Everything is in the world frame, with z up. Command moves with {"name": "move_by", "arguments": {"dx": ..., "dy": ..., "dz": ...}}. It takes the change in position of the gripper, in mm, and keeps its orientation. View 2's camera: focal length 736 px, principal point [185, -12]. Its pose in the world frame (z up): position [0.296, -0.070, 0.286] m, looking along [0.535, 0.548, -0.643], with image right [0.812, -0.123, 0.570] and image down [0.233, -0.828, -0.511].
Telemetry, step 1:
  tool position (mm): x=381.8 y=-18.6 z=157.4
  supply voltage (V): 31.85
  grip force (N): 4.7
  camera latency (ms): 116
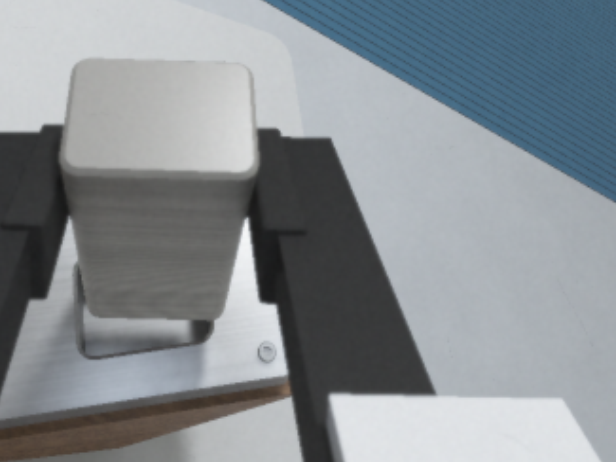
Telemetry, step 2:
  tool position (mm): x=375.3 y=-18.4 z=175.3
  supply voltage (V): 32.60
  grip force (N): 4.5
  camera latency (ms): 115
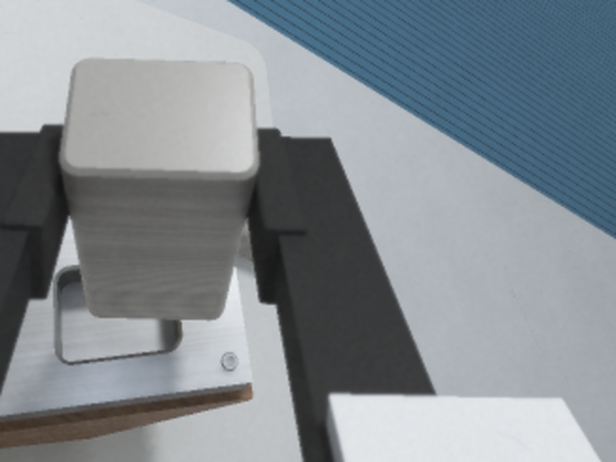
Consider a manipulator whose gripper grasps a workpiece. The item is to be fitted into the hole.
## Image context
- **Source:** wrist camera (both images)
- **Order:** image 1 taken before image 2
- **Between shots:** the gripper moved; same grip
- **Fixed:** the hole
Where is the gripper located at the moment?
x=375.3 y=-18.4 z=175.3
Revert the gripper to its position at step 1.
{"name": "move_by", "arguments": {"dx": 6.5, "dy": -0.2, "dz": -17.9}}
